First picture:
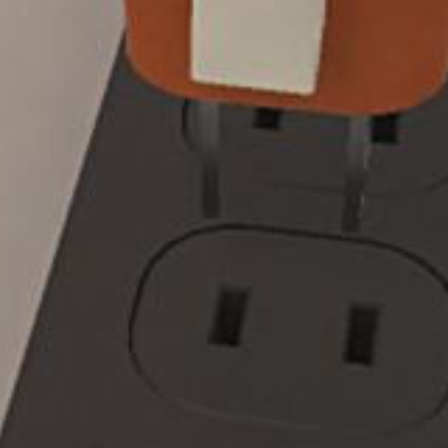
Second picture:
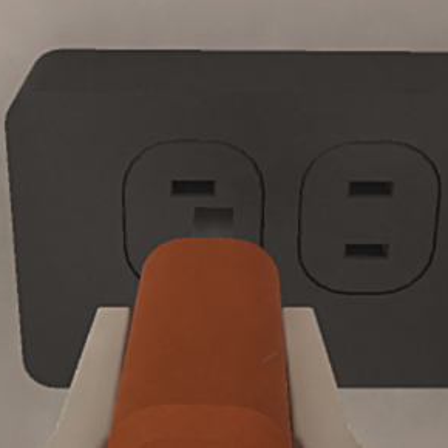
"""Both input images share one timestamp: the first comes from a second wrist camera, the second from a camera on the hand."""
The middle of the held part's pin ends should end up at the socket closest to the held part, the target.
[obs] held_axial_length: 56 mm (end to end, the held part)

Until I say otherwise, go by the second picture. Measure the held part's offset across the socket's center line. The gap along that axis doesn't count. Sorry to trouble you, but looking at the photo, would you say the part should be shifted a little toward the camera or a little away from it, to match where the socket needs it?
away
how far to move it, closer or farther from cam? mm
farther, 2.5 mm
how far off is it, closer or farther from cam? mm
closer, 2.5 mm
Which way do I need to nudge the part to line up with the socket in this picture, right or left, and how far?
Left, 3.6 mm
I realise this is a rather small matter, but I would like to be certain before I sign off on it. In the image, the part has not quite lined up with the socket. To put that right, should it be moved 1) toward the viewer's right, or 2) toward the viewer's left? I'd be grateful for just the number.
2
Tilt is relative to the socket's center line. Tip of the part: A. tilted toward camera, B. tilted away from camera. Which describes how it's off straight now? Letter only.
B
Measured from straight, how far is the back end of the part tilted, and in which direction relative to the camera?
1.8°, toward the camera
